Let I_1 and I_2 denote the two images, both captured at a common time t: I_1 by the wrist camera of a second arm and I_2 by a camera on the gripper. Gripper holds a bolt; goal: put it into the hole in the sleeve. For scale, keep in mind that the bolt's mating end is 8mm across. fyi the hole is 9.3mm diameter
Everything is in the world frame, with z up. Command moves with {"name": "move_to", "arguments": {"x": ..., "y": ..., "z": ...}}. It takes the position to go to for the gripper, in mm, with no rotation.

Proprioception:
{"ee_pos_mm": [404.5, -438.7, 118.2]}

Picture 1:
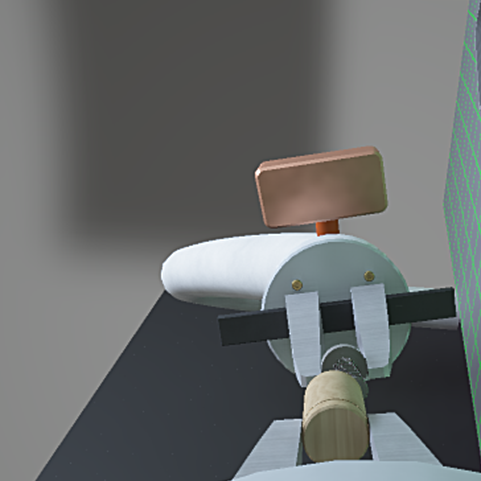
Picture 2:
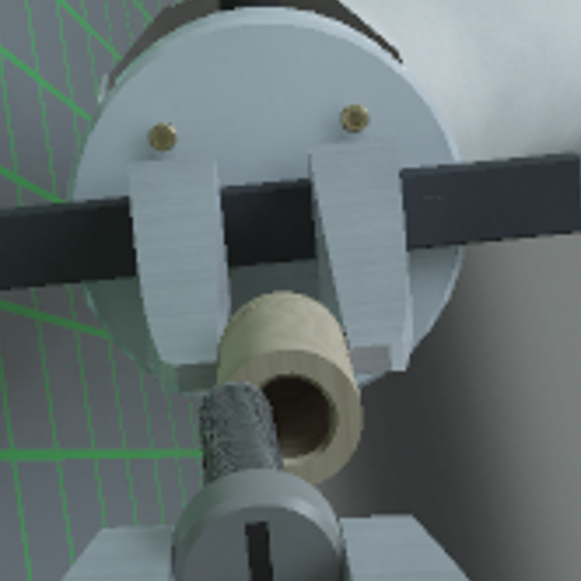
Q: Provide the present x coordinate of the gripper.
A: 404.5
